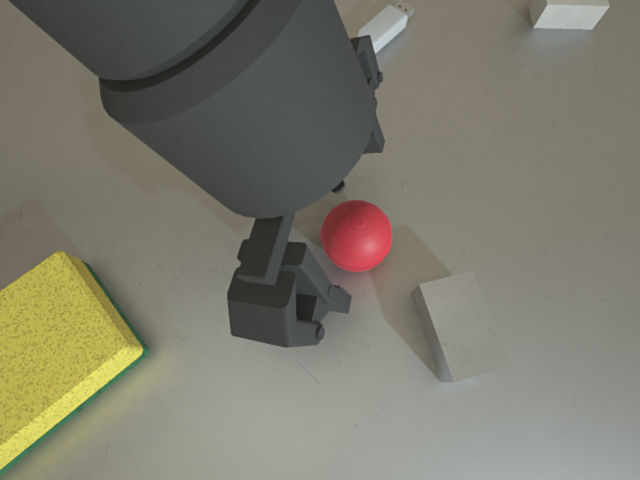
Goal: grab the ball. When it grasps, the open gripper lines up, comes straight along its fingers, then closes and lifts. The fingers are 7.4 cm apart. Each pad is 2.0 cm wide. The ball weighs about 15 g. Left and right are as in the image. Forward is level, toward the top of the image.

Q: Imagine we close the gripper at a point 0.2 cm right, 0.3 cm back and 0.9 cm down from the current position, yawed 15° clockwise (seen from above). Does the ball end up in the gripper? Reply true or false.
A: true
